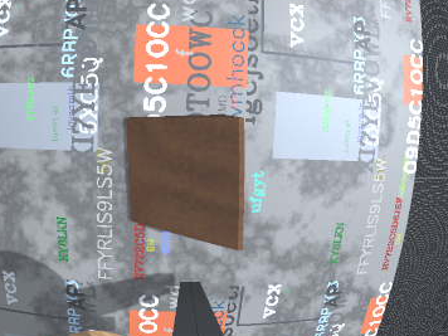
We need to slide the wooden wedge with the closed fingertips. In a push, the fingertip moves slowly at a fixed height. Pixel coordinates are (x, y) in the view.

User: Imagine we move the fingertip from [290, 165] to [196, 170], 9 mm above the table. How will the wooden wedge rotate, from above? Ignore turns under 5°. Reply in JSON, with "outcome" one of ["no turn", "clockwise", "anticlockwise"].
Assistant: {"outcome": "no turn"}
